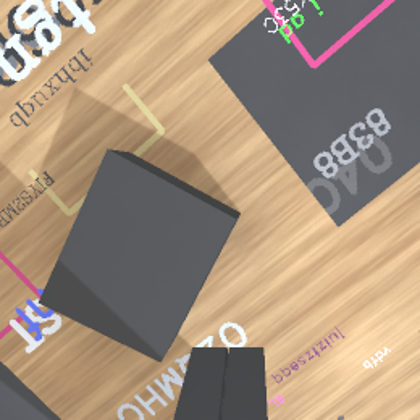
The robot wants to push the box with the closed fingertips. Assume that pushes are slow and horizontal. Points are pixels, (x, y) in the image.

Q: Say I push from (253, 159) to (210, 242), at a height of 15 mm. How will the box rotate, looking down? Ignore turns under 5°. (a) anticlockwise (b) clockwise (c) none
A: b
